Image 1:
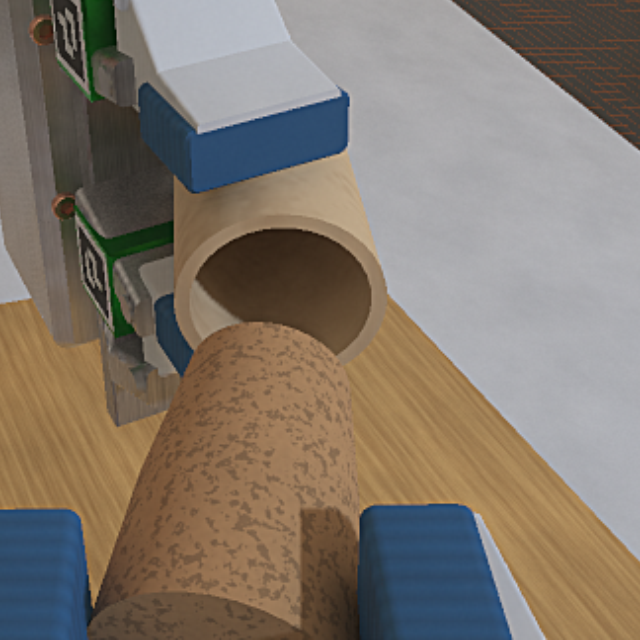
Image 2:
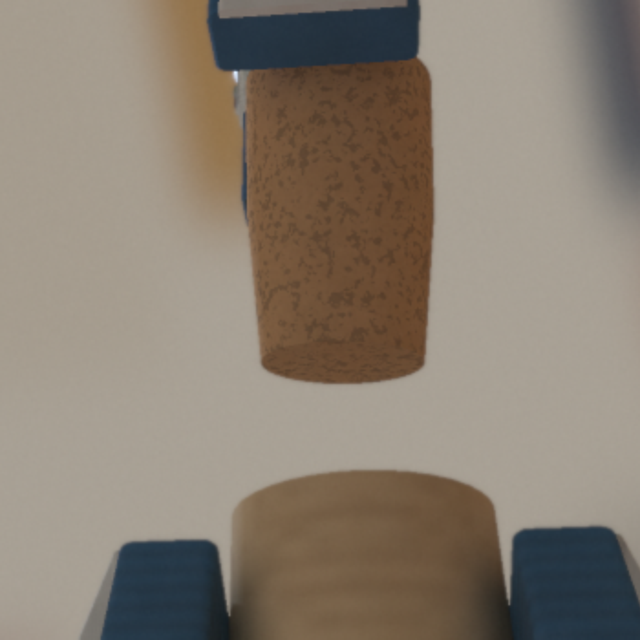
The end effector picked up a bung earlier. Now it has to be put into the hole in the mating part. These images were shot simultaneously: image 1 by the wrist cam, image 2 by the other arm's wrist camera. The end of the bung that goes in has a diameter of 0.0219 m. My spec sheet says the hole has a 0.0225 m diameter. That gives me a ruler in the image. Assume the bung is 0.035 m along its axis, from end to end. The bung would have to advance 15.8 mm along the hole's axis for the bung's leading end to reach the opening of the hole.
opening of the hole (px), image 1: (279, 302)
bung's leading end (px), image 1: (268, 384)
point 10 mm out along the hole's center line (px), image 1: (287, 357)
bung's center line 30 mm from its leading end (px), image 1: (225, 629)
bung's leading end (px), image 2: (342, 364)
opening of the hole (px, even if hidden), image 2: (362, 518)
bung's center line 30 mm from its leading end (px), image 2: (338, 122)
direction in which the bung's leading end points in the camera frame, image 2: [-0.01, 0.89, -0.46]
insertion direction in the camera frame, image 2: [0.01, 0.77, -0.63]
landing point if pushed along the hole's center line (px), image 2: (349, 510)
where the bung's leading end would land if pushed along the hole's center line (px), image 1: (258, 295)

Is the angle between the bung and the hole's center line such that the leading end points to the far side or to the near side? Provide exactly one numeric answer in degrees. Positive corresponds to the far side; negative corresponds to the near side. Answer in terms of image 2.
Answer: 11.7

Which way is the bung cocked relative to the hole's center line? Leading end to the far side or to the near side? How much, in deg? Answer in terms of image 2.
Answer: far side, 11.7 degrees

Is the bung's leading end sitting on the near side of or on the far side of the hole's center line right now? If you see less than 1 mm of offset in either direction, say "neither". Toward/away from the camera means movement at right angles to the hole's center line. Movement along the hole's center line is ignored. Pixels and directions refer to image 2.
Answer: near side

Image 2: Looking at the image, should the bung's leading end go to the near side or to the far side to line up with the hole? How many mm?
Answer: far side, 2.6 mm

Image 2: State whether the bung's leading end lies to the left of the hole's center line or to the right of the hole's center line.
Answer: left

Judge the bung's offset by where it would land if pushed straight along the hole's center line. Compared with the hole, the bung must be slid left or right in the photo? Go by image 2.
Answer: Right
